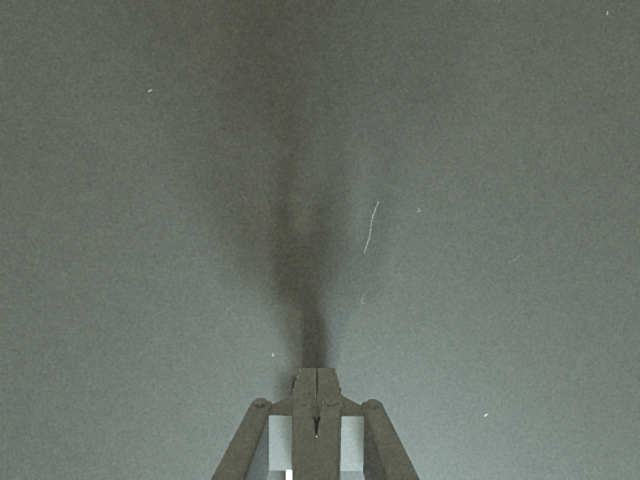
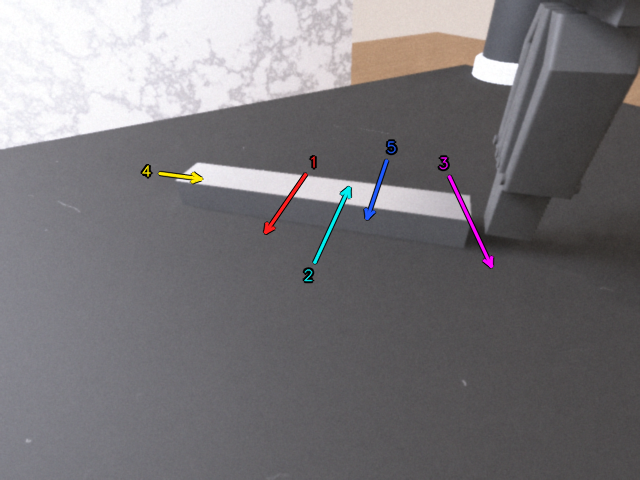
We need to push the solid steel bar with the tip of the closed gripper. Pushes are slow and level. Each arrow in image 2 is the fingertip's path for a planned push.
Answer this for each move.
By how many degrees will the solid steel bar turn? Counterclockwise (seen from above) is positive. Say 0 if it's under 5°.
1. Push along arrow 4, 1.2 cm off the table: 0
